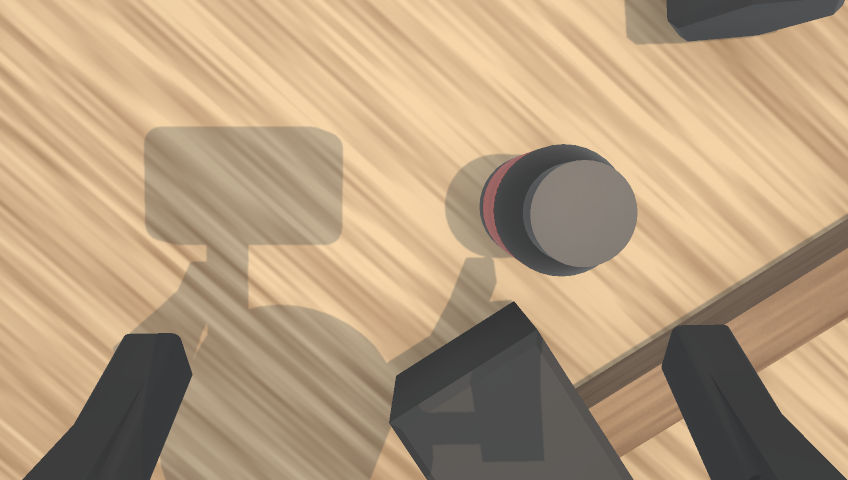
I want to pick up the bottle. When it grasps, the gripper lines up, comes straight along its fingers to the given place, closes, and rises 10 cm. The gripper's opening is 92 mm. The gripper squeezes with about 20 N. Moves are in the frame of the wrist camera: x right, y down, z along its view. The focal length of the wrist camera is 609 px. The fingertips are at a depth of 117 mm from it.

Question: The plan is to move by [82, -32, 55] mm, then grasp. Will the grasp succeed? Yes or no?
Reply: No
